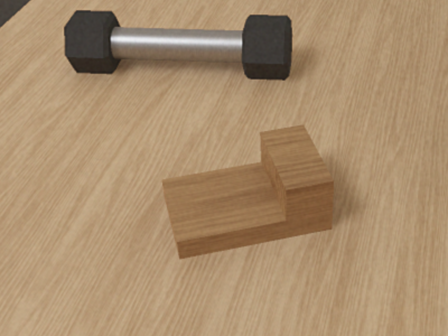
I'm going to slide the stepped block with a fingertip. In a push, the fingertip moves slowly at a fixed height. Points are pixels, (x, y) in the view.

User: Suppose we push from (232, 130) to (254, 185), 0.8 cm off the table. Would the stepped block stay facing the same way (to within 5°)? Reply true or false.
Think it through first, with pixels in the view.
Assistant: In the view, it goes mostly down.
The center of mass is at (261, 192). Projected to the push's height, it's at (262, 199).
The push's line passes through the center of mass.
Pushing down, through the center of mass, slides it with almost no turn.
Answer: true
